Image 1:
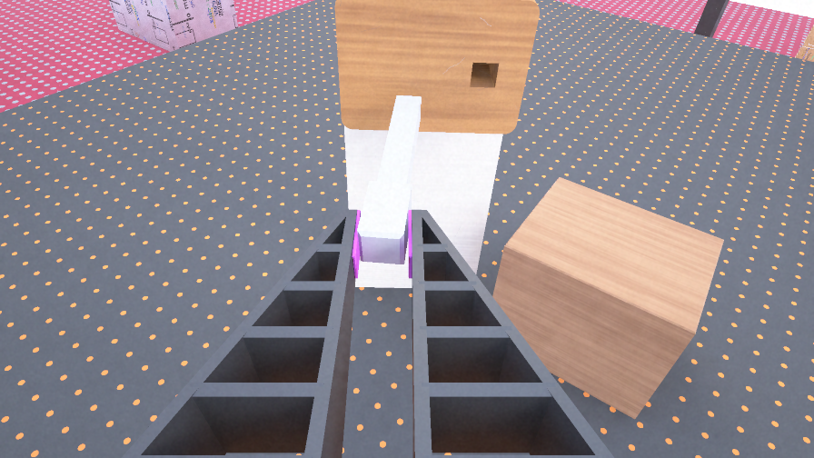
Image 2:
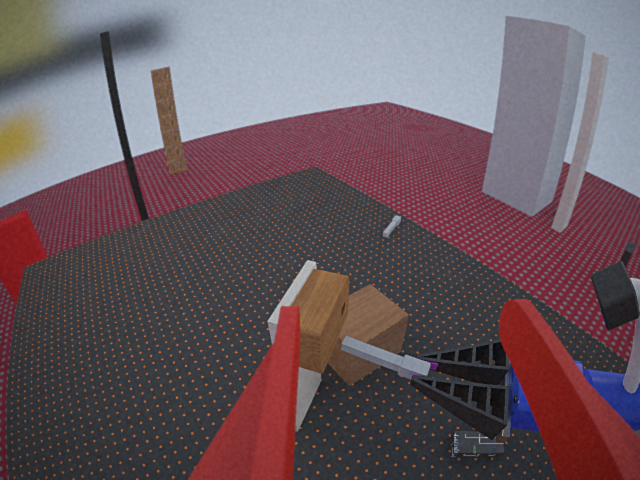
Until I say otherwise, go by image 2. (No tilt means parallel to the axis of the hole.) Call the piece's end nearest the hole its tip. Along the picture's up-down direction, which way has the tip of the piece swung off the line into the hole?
Upward

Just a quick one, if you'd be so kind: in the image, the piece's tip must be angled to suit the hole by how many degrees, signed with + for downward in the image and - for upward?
+7°

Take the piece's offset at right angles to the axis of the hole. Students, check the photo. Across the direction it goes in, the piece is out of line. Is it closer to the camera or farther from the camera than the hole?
Closer

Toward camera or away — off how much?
10.7 mm toward the camera.

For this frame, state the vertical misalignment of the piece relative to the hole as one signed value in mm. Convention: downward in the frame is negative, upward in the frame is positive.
-25.3 mm

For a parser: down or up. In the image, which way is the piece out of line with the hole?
down

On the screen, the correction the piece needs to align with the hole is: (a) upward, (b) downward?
(a) upward
